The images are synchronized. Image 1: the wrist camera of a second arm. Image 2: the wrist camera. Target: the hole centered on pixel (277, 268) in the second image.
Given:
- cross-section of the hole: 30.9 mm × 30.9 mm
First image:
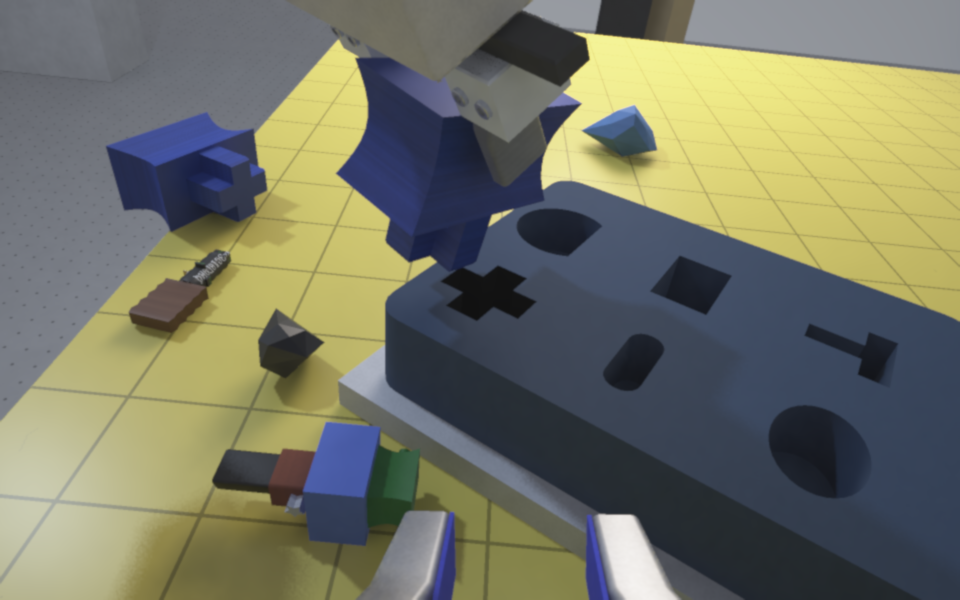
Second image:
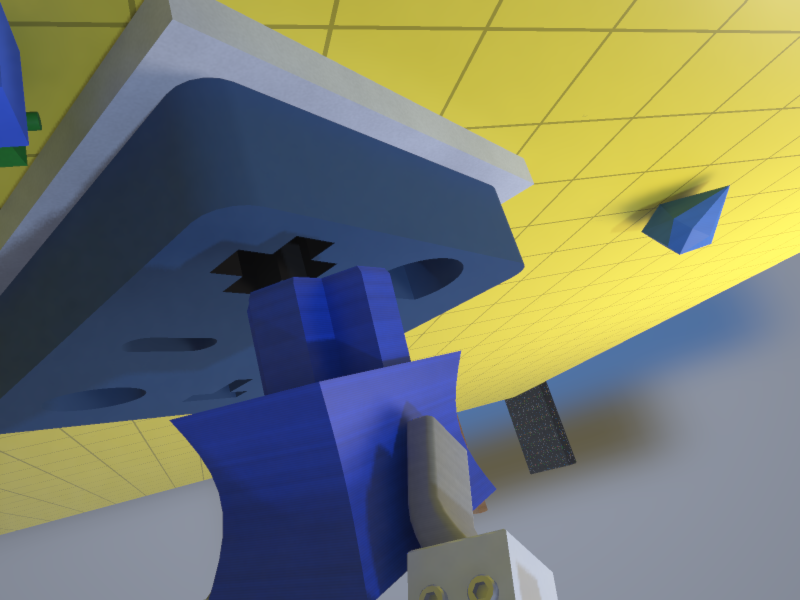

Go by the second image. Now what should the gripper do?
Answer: Swing the held component's tail end 11° closer to the camera, pivoting on its tip. Twist it 10° counterclockwise, as seen from its tail end. Shift the held component 8 mm left and 19 mm farther from the camera. Then slide it straight in.

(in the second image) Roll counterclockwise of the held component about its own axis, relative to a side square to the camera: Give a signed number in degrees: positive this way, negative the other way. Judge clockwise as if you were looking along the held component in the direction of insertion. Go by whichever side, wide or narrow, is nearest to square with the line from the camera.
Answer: 35

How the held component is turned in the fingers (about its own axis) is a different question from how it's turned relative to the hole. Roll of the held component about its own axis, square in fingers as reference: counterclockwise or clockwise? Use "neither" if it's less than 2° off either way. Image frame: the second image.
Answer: Counterclockwise

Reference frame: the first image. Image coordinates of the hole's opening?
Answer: [488, 291]

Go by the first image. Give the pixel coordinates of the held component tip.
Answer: [431, 243]

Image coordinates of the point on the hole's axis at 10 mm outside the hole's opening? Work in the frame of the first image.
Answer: [491, 266]

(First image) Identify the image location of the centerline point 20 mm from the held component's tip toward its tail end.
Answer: [446, 189]

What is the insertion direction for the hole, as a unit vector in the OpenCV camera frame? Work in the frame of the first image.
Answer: [-0.09, 0.80, 0.60]

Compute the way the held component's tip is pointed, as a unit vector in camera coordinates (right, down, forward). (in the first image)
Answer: [-0.28, 0.77, 0.57]

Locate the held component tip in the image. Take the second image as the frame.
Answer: [316, 286]

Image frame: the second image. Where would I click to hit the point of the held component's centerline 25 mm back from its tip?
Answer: [341, 401]

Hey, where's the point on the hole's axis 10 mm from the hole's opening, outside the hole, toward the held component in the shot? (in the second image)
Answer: [286, 304]

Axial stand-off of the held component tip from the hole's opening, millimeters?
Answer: 14 mm

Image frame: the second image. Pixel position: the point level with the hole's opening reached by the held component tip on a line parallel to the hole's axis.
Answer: [300, 227]

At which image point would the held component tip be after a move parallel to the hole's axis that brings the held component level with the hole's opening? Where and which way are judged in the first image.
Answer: [429, 279]
